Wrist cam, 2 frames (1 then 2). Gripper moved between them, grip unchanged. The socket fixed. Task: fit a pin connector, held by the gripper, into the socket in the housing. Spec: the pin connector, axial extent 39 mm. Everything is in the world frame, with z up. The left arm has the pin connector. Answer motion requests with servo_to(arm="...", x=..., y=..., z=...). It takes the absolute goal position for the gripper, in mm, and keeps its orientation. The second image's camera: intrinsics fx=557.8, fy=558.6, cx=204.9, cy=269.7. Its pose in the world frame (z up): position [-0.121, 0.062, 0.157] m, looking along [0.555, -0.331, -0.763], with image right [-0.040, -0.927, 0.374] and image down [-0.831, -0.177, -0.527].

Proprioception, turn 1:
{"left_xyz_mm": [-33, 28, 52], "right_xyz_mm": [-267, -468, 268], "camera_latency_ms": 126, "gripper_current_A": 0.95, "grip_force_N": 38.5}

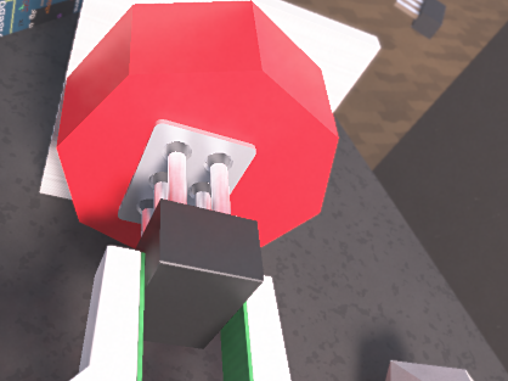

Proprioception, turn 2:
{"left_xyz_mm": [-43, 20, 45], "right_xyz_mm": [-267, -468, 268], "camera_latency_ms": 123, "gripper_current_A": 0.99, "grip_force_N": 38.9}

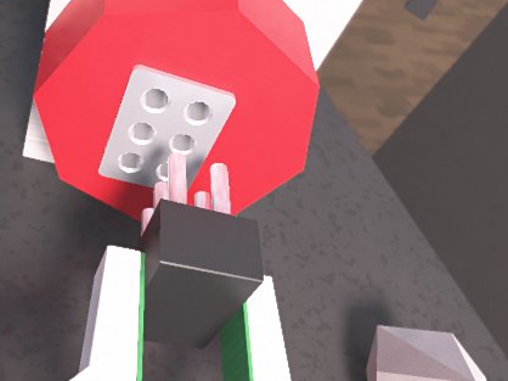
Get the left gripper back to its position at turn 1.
servo_to(arm="left", x=-33, y=28, z=52)
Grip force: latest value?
38.9 N
